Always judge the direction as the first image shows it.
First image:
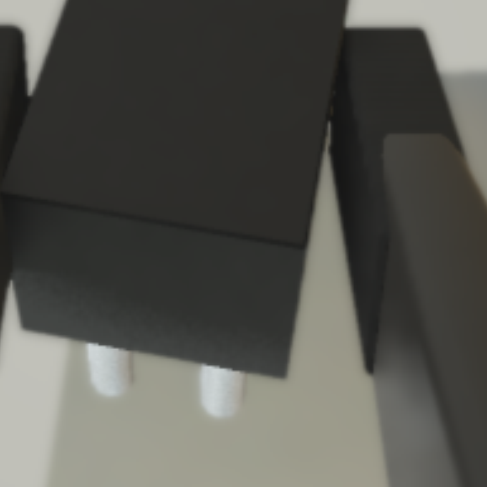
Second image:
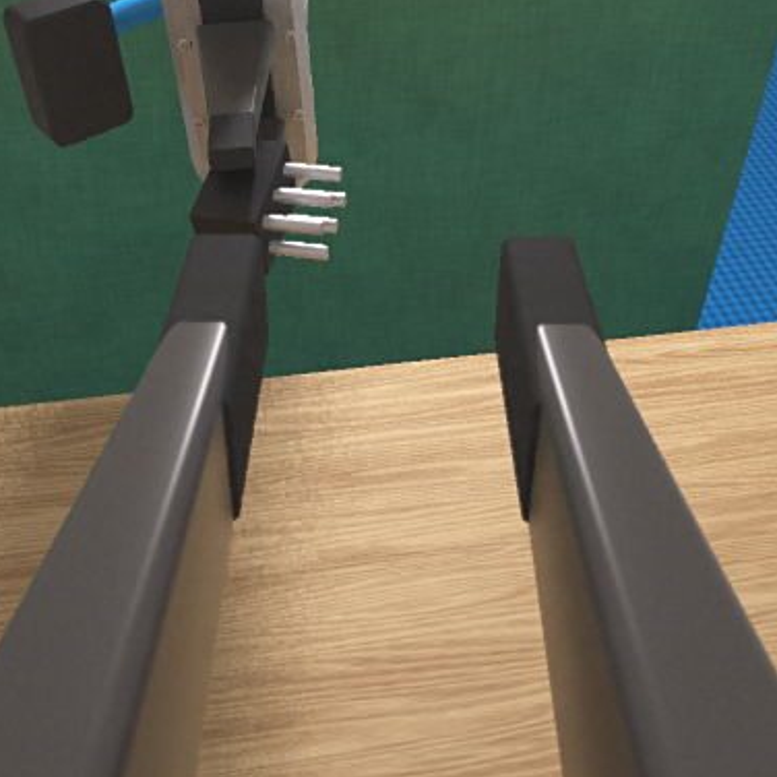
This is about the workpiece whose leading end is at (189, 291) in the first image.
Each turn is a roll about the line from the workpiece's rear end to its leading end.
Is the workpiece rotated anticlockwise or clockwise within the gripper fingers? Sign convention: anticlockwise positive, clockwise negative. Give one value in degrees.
-11
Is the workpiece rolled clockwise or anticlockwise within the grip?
clockwise
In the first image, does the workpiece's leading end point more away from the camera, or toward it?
away
